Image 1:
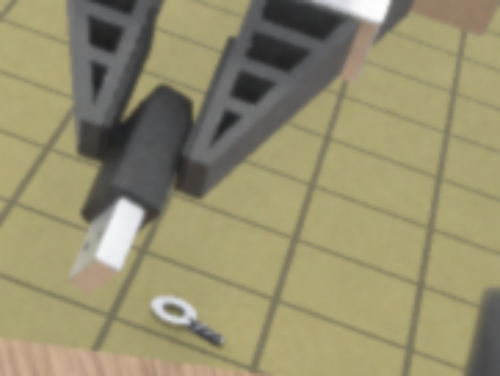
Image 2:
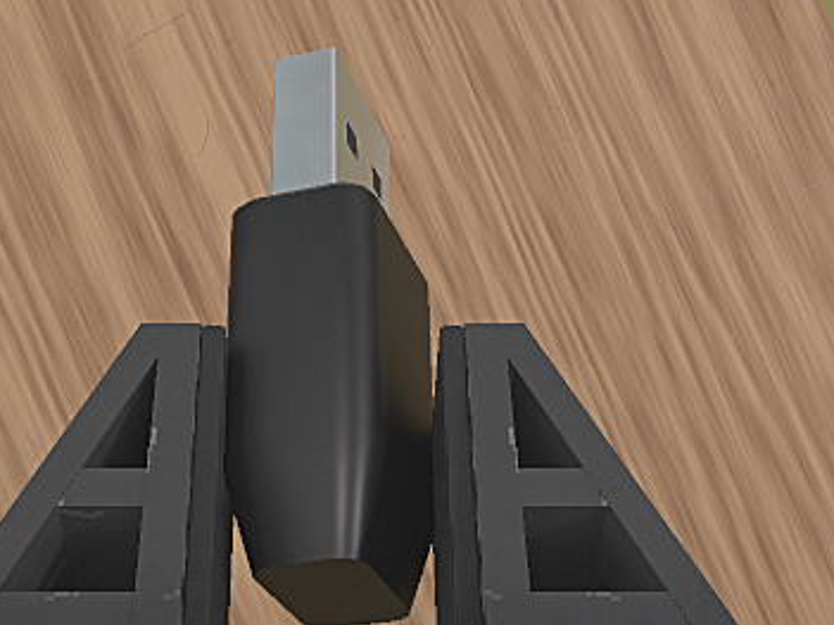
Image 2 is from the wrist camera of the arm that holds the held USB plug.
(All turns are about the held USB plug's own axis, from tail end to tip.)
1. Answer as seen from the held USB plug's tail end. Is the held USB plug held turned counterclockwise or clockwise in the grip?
counterclockwise

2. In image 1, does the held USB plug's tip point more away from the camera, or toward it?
toward

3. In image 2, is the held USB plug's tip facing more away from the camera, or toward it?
away
